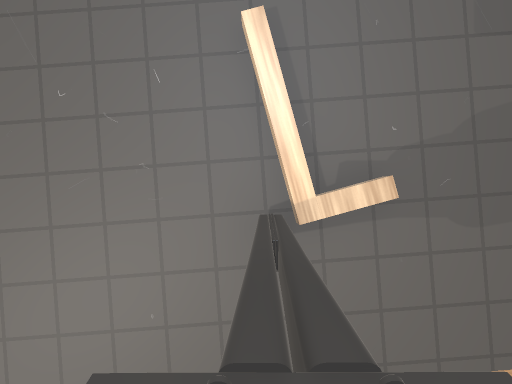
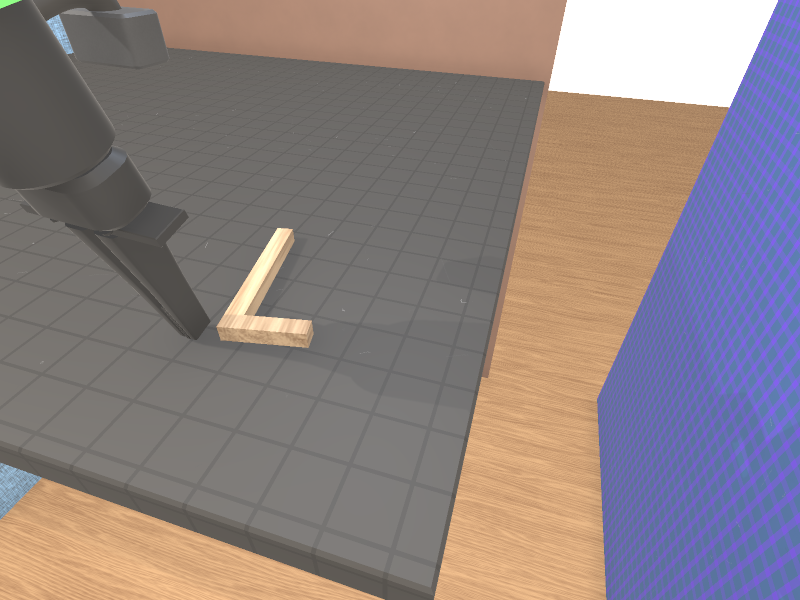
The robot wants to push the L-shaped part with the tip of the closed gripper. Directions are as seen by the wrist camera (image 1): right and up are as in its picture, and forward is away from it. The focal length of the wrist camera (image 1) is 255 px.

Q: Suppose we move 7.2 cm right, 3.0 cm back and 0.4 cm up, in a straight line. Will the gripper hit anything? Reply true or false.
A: true
